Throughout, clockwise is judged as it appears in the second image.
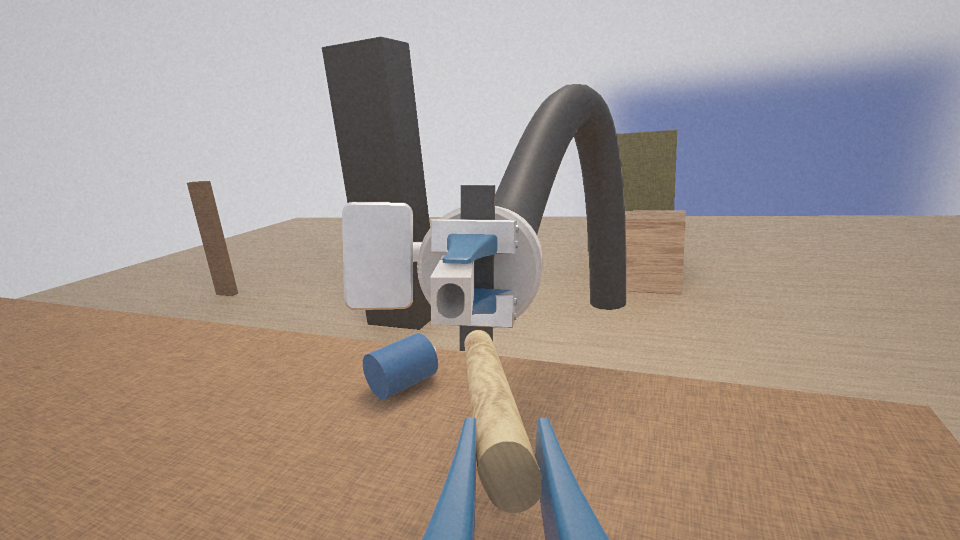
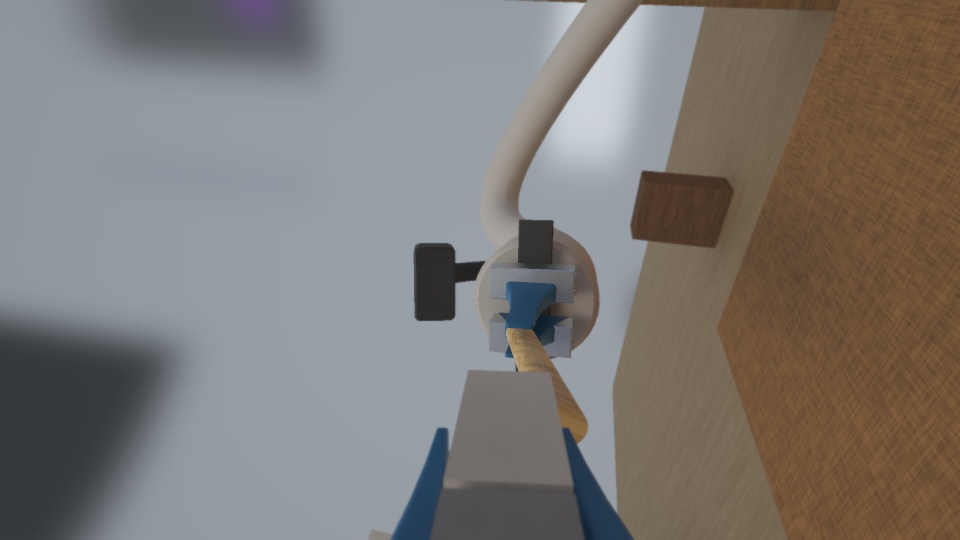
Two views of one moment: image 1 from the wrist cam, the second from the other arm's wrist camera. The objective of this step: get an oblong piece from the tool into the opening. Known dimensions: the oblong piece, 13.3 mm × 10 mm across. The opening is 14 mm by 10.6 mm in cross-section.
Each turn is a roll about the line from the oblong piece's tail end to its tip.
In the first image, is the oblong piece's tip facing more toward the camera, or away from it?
Away
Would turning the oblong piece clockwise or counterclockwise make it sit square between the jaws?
Counterclockwise
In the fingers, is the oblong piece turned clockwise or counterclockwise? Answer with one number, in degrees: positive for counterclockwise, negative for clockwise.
-26
